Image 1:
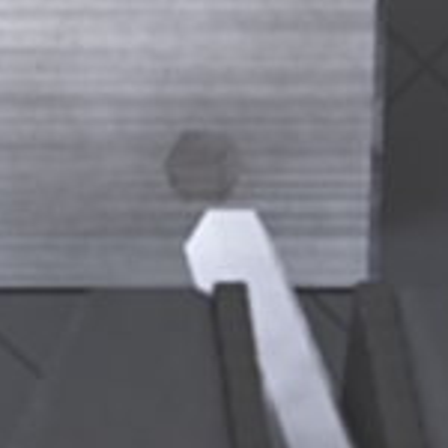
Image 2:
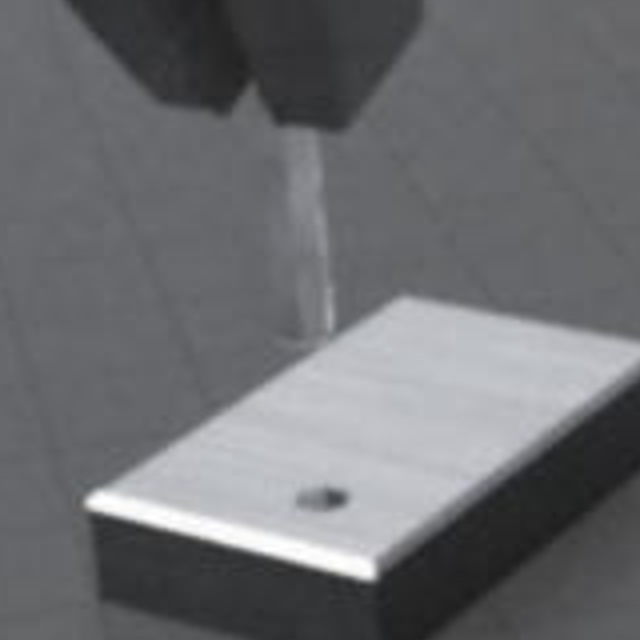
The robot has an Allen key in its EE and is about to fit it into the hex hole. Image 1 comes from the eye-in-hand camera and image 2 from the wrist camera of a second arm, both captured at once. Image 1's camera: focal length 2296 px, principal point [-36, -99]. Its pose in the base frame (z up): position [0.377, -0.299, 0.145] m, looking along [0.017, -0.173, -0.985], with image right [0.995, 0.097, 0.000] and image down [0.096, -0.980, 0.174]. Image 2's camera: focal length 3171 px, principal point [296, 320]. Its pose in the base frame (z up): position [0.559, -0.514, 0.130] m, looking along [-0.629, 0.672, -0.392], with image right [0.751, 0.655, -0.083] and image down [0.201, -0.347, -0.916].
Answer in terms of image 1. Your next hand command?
It's lined up and straight, so guide it straight in.
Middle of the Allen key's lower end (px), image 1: [229, 245]
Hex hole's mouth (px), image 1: [204, 166]
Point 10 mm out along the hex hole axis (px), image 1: [222, 217]
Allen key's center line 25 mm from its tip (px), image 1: [294, 429]
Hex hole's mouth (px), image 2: [322, 499]
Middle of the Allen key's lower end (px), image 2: [306, 337]
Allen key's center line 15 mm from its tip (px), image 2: [291, 168]
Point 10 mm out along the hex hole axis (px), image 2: [312, 392]
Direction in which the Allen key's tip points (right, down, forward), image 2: [0.08, 0.92, 0.39]
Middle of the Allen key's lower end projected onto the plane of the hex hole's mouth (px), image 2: [320, 499]
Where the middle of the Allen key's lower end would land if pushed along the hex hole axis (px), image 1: [201, 166]
